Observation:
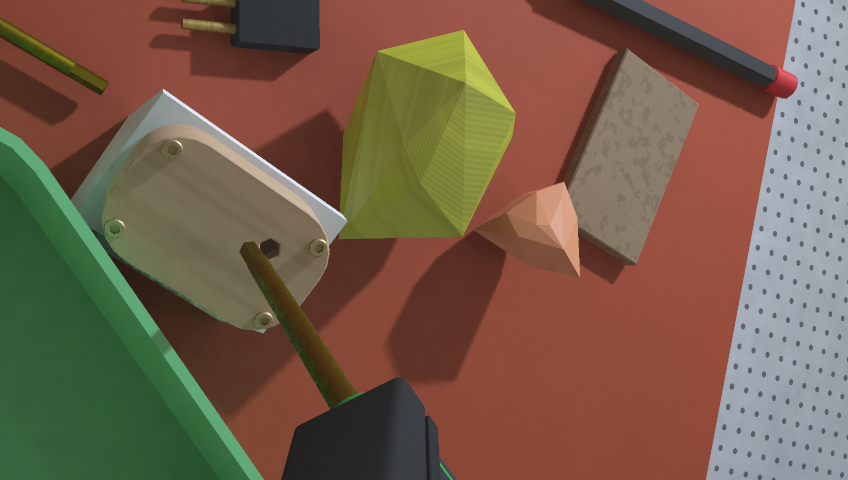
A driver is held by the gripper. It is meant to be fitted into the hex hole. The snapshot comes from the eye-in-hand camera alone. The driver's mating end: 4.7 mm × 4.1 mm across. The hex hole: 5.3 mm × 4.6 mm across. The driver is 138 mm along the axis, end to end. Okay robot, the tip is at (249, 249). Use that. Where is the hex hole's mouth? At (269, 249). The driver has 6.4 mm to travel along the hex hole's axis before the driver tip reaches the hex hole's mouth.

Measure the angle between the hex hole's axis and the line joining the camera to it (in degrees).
18°

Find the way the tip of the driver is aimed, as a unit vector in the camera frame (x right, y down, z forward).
[-0.35, -0.28, 0.90]

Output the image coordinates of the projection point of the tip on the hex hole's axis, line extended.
(272, 257)

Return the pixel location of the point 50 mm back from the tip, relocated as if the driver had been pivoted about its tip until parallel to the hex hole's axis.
(276, 332)

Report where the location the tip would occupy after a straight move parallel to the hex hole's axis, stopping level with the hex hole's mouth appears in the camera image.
(246, 242)

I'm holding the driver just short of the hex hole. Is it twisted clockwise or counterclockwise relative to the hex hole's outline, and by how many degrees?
Clockwise, 20 degrees.

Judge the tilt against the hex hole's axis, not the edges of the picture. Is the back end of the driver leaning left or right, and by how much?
Right, 5°

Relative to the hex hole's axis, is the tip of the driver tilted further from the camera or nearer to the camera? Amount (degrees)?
Nearer, 2°

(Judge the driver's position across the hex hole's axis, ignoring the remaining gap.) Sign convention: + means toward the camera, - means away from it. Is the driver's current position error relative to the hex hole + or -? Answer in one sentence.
The error is +.
